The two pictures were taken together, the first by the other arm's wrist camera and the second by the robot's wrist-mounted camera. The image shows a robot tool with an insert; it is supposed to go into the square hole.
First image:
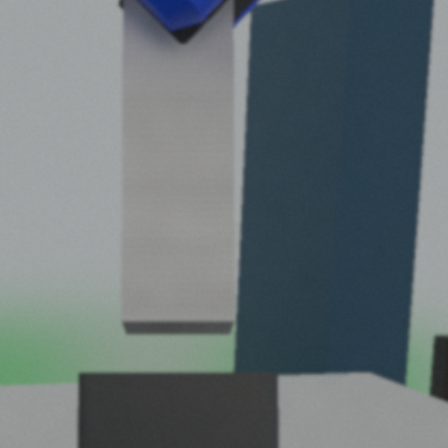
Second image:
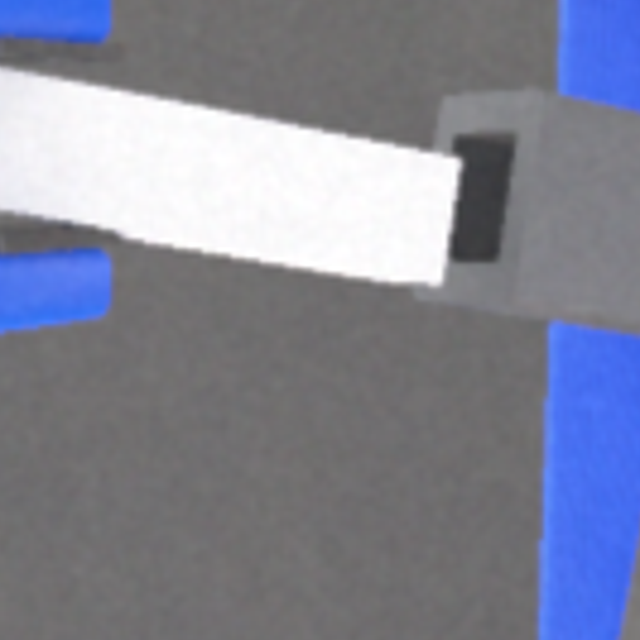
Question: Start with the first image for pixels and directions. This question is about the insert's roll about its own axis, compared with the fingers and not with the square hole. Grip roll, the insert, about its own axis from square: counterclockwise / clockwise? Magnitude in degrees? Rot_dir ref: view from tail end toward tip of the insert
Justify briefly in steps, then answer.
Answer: Across its tip, its midline runs from (123, 328) to (232, 328)
Square in the fingers, that would run from (124, 328) to (232, 328)
So it's rolled about 1° counterclockwise
Answer: Counterclockwise, 1°
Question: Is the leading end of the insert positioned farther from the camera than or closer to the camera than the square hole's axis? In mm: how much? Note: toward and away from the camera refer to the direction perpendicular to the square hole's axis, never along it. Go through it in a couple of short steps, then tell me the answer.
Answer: The first image: tip at (178, 328), square hole at (178, 380)
The second image: tip at (421, 221), square hole at (475, 196)
Let g be the gap along the axis, d the offset away from the first image's camera, and s the offset to the right in the first image
s ≈ 0.0 mm
In the first image it looks 4.1 mm out along the axis: 1.0 g - 0.08 d = 4.1
In the second image it looks 2.4 mm across the axis (down is positive): -1.0 d - 0.09 s = 2.4
Solving: g = 3.9 mm, d = -2.4 mm
Answer: Closer, 2.4 mm
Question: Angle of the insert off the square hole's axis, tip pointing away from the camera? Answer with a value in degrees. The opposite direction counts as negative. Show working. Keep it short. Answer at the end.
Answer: Tip at (178, 328)
20 mm back along its center line: (178, 82)
If it were straight, that would be at (178, 82)
The difference has a component of 0.1 px closer to the camera
At about 4.17 px/mm, that's 0.1 / 4.17 = 0.0 mm
Its tail end leans asin(0.0 / 20) = 0° that way
Answer: 0
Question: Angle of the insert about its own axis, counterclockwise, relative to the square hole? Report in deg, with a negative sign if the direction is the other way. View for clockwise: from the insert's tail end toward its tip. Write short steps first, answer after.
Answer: Across its tip, its midline runs from (123, 328) to (232, 328)
Matched to the square hole, that would run from (123, 328) to (232, 328)
So it's rolled about 0°
Answer: 0
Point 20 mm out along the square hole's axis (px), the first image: (178, 138)
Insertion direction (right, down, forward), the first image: [0.00, 1.00, -0.10]
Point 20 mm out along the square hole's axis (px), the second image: (214, 146)
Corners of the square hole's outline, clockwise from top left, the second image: (454, 133), (518, 130), (498, 263), (434, 260)
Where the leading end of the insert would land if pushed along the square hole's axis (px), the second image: (470, 230)
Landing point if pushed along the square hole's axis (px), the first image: (178, 378)
